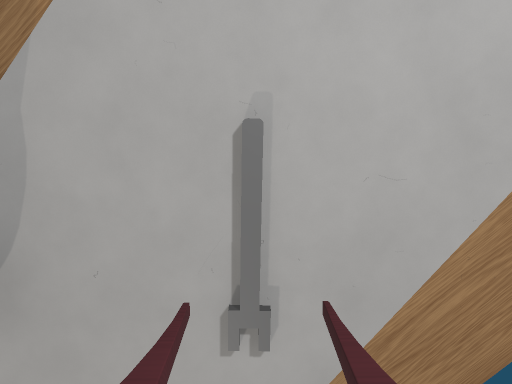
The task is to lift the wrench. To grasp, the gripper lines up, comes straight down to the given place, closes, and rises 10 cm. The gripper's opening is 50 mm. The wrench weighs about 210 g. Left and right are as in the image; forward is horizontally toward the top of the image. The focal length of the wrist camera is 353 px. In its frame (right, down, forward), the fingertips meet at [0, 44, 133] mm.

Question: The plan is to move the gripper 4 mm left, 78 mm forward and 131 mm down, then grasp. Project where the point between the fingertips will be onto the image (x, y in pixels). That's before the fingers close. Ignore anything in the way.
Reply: [248, 111]

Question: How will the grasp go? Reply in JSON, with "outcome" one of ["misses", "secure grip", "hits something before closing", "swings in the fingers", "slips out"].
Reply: {"outcome": "misses"}
